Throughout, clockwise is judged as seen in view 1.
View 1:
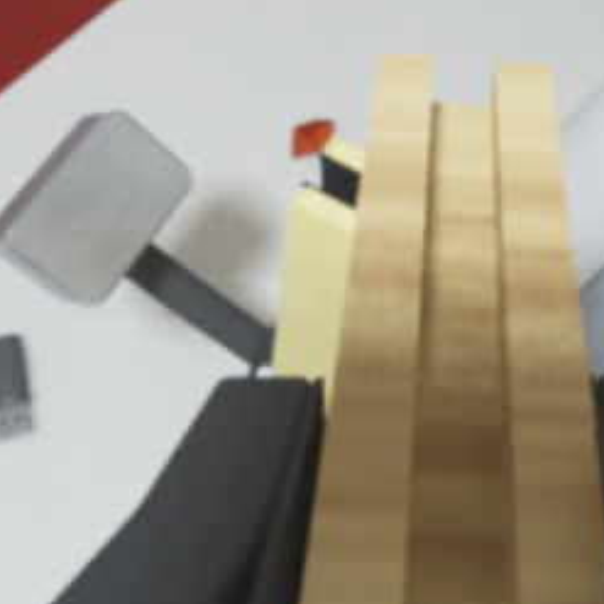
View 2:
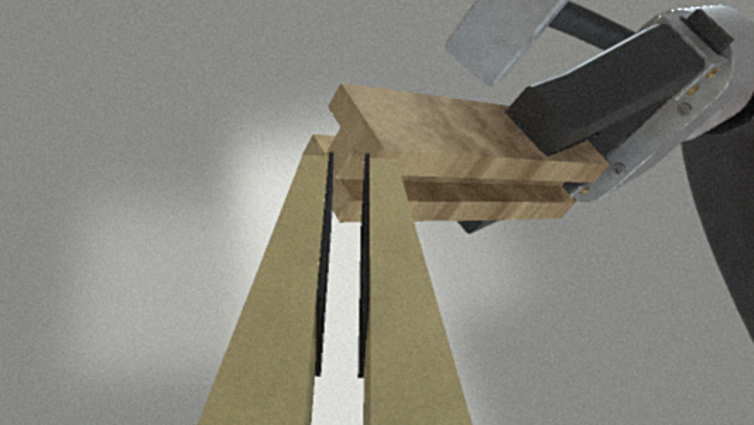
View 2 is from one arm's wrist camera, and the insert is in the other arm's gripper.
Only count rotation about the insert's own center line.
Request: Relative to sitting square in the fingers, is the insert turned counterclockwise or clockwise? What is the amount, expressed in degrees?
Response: Clockwise, 6°
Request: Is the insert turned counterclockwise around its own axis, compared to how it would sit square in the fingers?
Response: No
